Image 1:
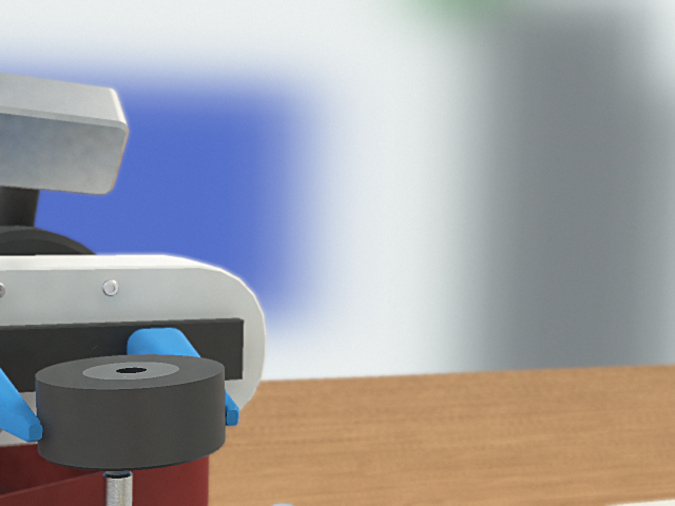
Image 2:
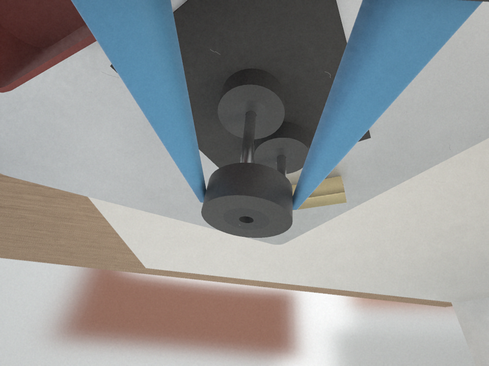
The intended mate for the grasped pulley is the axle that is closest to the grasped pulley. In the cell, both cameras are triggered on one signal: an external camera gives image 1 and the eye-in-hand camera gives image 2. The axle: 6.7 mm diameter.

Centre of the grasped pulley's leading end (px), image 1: [133, 446]
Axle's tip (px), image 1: [117, 472]
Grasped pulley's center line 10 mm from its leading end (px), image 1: [132, 403]
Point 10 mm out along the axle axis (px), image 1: [118, 429]
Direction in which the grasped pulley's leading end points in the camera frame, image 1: [0.01, 1.00, 0.08]
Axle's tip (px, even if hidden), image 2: [245, 176]
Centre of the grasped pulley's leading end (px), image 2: [250, 188]
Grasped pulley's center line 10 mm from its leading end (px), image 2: [248, 205]
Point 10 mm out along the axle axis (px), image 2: [243, 192]
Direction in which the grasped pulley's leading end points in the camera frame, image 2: [0.11, -0.81, 0.57]
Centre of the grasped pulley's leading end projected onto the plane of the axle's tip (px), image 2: [250, 178]
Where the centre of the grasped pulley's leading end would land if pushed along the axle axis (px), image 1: [132, 472]

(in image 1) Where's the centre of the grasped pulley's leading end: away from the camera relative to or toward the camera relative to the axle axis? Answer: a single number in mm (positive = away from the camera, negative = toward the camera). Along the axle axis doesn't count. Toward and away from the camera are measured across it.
-1.2

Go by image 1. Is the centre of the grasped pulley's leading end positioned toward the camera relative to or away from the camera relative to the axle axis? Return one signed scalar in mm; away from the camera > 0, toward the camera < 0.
-1.2

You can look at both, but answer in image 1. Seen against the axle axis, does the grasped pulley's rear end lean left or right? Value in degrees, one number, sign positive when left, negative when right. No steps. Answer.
+2

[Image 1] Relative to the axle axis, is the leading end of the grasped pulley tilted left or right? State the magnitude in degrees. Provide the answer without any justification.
2 degrees right

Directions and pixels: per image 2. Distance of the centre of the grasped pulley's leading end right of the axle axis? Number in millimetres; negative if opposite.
+3.0

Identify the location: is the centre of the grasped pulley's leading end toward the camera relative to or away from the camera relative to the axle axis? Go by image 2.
Away

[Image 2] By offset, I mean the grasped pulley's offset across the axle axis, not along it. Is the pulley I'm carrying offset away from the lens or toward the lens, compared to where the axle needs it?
It's offset away from the lens.
